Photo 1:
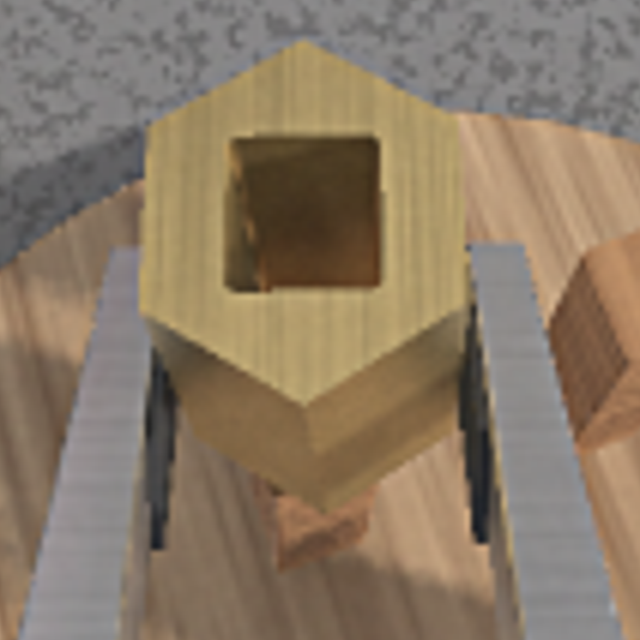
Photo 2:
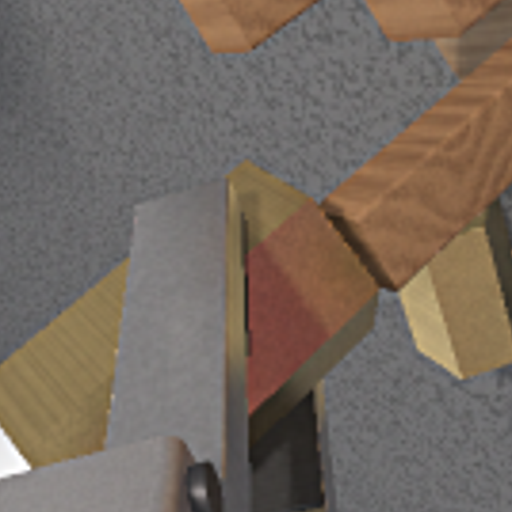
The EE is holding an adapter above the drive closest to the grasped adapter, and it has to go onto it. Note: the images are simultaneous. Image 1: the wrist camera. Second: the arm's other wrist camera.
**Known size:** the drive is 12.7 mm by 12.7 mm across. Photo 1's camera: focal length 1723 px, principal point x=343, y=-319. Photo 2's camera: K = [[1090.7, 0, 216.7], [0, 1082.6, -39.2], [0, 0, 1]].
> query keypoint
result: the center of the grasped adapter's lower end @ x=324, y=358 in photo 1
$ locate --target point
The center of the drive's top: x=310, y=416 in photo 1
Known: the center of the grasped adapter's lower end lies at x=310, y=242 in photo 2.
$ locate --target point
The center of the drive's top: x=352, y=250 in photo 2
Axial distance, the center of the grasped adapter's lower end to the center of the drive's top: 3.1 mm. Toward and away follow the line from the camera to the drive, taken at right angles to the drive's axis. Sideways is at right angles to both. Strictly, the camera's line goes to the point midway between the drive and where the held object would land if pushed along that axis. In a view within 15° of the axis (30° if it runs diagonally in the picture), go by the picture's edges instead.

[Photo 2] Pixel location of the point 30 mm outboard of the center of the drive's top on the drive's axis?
x=193, y=392
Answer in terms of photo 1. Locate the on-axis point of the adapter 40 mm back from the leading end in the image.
x=307, y=240
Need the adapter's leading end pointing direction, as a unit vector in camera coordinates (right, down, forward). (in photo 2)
[0.74, -0.55, 0.38]
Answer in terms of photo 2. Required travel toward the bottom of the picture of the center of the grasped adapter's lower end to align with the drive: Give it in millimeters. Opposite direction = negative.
5
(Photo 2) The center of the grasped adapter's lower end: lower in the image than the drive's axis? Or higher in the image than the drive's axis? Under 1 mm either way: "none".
higher
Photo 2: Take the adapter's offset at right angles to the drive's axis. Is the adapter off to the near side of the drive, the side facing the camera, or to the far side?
far
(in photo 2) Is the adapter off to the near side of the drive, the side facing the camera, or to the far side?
far
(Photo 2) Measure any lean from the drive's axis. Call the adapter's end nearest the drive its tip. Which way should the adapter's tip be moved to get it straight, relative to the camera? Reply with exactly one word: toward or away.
away
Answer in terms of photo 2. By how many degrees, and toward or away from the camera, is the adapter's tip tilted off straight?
3 degrees, toward the camera.
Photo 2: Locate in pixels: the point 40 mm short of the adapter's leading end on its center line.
x=92, y=439
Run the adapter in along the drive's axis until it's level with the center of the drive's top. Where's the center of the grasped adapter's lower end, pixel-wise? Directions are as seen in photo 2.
x=325, y=229
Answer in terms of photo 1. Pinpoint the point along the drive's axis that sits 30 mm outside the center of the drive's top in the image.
x=312, y=351
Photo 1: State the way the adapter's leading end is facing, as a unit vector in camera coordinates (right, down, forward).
[0.03, 0.58, 0.81]
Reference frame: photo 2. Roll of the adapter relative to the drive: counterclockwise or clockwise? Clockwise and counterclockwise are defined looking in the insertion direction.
clockwise
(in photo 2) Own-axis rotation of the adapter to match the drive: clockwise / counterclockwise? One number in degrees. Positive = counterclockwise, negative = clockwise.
19
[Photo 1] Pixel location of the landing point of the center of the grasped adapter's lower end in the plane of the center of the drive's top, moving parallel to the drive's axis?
x=323, y=365
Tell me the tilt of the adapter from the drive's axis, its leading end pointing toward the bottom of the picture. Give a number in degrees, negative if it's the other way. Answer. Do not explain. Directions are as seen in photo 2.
-1
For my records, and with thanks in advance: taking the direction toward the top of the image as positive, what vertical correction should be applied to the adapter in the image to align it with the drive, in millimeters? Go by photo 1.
-5 mm
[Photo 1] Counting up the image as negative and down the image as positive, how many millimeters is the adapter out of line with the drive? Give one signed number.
-5 mm
